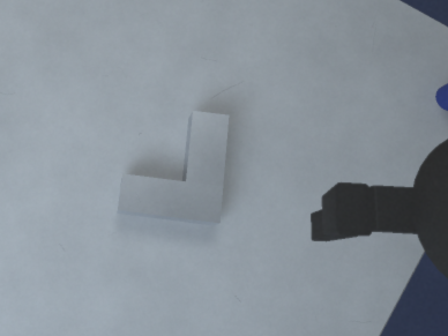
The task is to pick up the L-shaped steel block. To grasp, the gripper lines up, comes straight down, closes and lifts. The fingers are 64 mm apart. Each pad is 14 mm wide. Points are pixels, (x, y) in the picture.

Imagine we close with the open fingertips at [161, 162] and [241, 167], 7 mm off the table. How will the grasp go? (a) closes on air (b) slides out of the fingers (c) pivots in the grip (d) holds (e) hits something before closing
d
